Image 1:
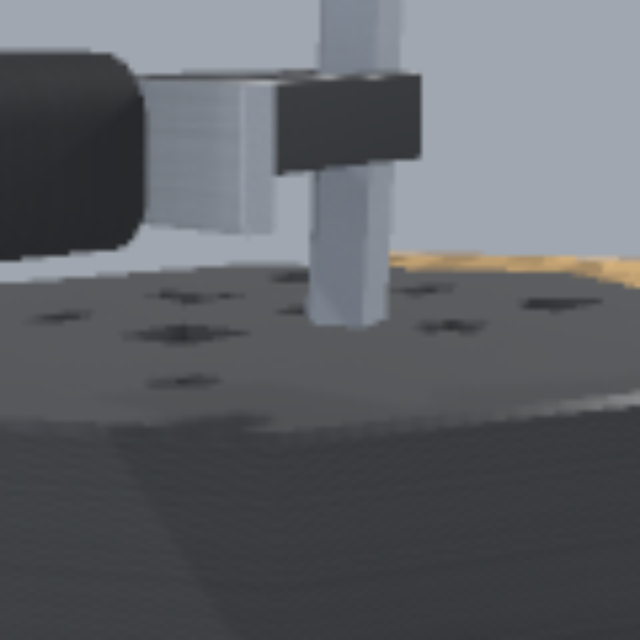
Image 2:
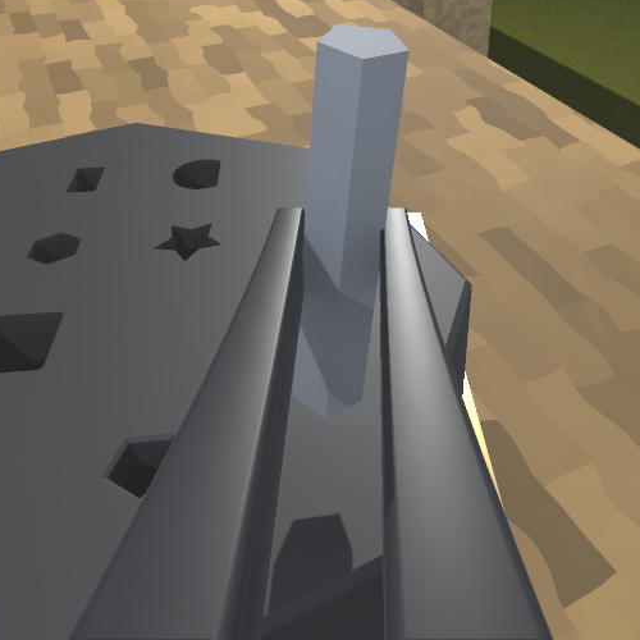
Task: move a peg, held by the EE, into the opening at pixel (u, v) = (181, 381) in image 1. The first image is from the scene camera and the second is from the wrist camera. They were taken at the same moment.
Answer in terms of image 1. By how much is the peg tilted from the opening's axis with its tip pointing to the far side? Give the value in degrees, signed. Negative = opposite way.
5
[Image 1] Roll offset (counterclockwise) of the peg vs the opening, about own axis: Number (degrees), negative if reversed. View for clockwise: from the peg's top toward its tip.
-6
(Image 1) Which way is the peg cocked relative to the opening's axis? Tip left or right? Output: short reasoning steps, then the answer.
Tip at (344, 318)
50 mm back along its center line: (357, 26)
If it were straight, that would be at (340, 24)
The difference has a component of 16.0 px right
At about 5.96 px/mm, that's 16.0 / 5.96 = 2.7 mm
Its top leans asin(2.7 / 50) = 3° that way, so its tip points left
Answer: left
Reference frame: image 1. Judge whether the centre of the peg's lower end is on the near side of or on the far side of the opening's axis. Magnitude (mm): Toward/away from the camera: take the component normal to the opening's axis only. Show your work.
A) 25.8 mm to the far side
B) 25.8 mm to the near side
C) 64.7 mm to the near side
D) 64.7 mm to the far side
Image 1: tip at (344, 318), opening at (181, 381)
Image 2: tip at (327, 389), opening at (144, 462)
Let g be the gap along the axis, d the offset away from image 1's camera, and s the offset to the right in image 1
s ≈ 29.4 mm
In image 1 it looks 10.2 mm out along the axis: 0.98 g + 0.18 d - 0.01 s = 10.2
In image 2 it looks 1.8 mm out along the axis: 0.66 g + 0.69 d + 0.32 s = 1.8
Solving: g = 15.4 mm, d = -25.8 mm
Answer: B
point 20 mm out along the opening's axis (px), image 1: (178, 274)
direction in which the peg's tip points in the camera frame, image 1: [-0.03, 0.94, 0.34]
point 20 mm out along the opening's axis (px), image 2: (129, 394)
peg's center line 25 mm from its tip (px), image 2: (337, 296)
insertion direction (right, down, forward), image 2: [0.00, 0.88, 0.48]
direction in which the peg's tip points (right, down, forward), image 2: [-0.10, 0.86, 0.49]
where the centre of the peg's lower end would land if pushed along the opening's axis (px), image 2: (329, 439)
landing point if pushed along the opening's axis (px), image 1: (344, 402)
